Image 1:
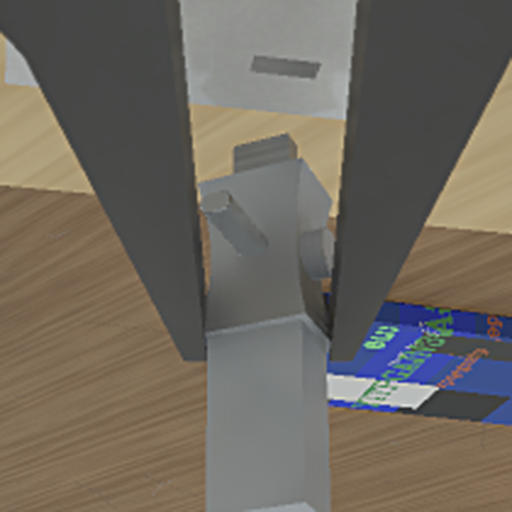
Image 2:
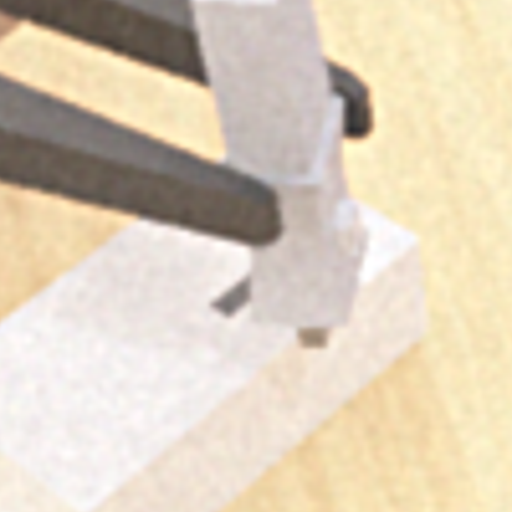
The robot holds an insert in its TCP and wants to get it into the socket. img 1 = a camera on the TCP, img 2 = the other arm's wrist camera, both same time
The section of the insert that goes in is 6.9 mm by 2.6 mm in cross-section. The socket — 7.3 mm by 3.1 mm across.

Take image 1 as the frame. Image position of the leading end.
(265,145)
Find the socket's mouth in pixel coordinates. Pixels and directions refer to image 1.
(285,67)
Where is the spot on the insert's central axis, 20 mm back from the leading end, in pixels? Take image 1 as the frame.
(266,300)
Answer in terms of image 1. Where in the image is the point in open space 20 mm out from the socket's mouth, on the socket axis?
(285,233)
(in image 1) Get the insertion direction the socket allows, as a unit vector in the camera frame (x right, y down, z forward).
[0.00, -0.94, 0.33]
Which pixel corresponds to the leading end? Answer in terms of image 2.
(320,324)
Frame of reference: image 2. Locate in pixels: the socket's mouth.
(244,291)
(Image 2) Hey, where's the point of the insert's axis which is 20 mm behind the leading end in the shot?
(290,176)
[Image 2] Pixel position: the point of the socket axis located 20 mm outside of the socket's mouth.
(217,150)
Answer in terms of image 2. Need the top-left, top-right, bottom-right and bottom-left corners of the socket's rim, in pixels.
(208,305), (260,263), (281,277), (229,319)
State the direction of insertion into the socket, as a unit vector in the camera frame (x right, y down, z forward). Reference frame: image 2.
[0.04, 0.69, 0.72]
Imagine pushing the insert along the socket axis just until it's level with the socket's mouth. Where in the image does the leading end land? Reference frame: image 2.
(323,343)
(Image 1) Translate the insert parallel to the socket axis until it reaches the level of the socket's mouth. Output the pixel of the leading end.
(265,123)
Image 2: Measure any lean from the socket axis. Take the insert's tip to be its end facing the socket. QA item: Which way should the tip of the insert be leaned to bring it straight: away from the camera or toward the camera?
The tip should be leaned 2° away from the camera.
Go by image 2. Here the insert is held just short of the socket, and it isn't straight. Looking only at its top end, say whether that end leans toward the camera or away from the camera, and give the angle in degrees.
Away from the camera, 2°
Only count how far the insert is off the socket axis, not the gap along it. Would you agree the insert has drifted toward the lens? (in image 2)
Yes
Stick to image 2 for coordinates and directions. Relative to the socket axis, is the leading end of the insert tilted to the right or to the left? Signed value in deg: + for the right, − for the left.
+2
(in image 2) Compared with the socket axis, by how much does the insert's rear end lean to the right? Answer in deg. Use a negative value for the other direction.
-2
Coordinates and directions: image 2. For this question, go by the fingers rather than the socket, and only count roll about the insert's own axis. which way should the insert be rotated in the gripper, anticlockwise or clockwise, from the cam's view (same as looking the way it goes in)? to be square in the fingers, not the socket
clockwise
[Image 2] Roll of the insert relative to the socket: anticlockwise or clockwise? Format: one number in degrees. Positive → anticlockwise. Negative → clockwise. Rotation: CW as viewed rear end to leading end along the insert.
+34
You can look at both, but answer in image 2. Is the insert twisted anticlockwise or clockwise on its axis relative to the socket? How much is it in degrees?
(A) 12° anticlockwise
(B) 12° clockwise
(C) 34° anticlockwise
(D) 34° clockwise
C
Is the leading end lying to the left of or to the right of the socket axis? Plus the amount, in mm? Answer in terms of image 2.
Right, 6.9 mm
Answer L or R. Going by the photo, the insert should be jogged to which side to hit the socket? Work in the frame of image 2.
L
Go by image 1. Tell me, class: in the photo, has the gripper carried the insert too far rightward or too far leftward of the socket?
It has carried it too far leftward.
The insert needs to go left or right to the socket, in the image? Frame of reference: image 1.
Right
